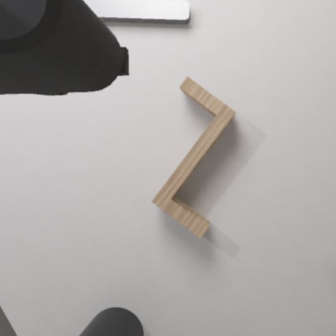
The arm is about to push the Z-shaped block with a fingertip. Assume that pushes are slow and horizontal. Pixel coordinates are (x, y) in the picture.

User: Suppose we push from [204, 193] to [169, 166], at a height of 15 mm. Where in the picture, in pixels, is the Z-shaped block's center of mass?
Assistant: [195, 156]

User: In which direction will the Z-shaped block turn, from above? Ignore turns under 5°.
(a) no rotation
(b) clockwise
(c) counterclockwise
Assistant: b
